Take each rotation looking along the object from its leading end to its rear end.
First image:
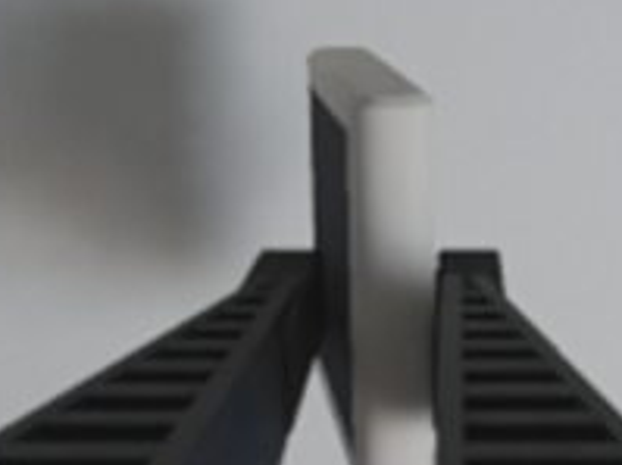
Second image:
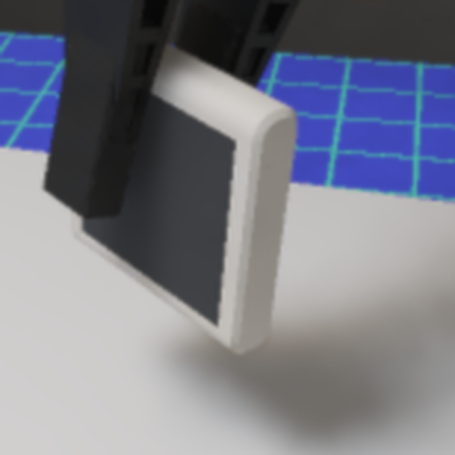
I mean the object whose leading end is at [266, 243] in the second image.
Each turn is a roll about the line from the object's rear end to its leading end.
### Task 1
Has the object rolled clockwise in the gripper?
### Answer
no
